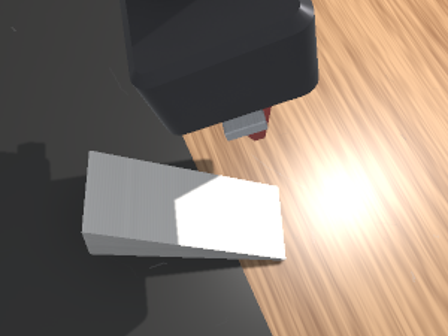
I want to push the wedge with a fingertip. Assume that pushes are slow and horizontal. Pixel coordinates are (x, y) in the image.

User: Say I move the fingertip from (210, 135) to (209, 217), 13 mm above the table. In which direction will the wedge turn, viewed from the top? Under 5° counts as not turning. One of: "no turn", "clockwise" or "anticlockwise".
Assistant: clockwise
